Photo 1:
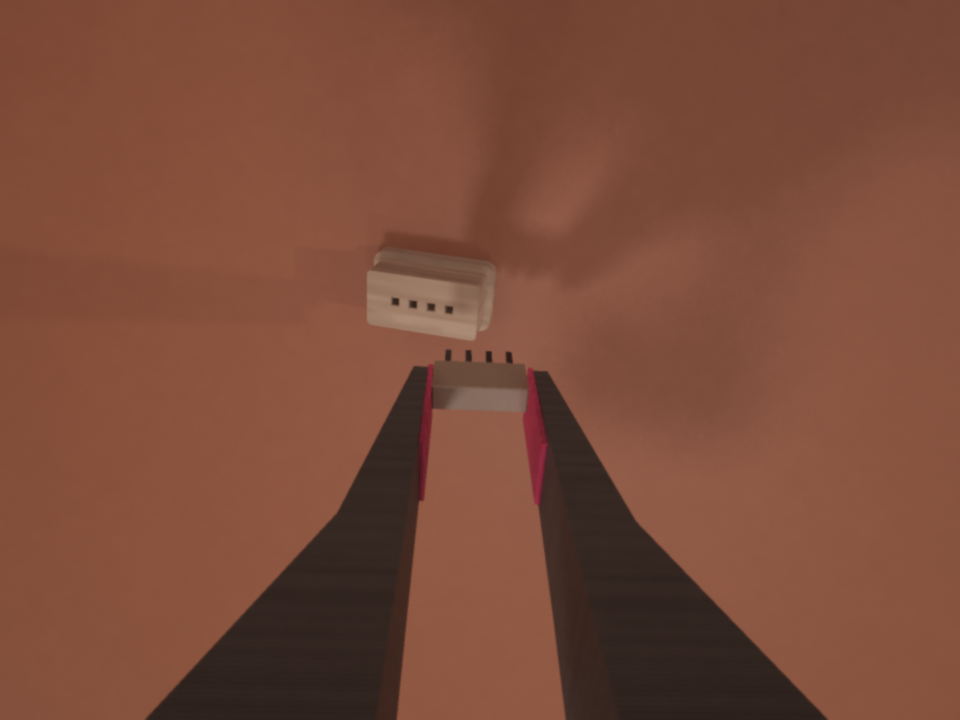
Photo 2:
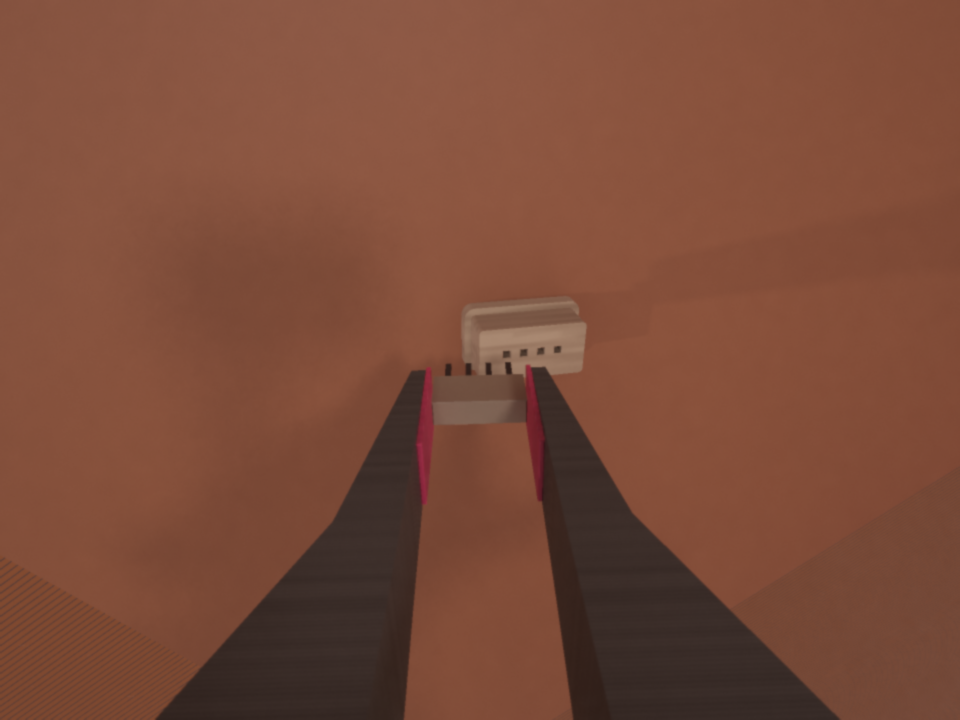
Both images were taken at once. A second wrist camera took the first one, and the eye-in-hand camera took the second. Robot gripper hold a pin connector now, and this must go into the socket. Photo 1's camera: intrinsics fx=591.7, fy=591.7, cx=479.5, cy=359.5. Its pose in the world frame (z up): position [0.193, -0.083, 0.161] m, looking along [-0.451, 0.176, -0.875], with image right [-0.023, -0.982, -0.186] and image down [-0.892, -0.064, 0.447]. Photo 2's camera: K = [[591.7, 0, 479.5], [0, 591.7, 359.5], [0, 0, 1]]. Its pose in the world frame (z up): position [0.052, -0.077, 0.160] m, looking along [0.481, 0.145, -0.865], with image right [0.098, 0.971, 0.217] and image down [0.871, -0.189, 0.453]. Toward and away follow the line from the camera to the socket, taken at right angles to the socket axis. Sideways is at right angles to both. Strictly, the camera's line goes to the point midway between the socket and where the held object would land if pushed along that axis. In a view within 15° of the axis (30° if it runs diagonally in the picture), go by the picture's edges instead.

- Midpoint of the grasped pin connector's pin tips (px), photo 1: (478, 353)
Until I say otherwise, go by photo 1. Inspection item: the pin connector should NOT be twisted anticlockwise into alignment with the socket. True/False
True
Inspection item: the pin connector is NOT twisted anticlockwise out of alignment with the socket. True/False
False
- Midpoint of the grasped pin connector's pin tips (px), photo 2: (478, 365)
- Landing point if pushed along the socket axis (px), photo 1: (487, 332)
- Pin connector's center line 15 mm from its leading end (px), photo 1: (479, 382)
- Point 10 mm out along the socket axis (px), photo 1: (411, 320)
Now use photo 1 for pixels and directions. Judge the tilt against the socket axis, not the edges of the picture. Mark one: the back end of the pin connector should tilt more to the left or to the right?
left
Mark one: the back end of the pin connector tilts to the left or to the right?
right
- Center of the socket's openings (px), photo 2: (532, 352)
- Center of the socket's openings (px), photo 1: (421, 306)
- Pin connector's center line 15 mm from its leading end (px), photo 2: (479, 395)
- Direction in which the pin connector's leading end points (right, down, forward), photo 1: [-0.02, -0.47, 0.88]
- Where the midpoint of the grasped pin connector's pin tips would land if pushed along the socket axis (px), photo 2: (468, 343)
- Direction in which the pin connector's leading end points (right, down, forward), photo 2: [-0.02, -0.47, 0.88]
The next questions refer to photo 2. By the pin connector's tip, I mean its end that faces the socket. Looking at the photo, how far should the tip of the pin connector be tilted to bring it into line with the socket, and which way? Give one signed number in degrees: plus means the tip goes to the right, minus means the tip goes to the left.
-10°
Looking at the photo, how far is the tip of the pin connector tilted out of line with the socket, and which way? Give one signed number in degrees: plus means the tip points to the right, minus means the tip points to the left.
10°
